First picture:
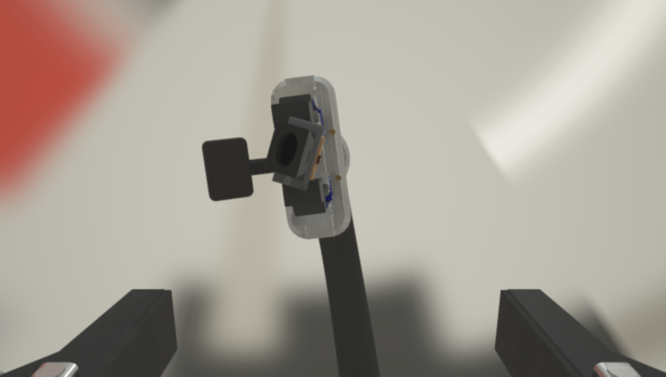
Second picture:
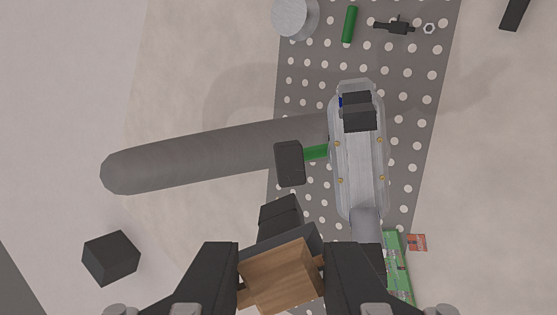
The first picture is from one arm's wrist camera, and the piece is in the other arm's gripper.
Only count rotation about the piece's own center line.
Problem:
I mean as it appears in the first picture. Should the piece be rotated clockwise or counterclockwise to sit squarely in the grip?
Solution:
counterclockwise
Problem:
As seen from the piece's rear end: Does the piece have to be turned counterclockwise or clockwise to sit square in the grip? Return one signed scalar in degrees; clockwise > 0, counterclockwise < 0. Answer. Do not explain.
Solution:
24
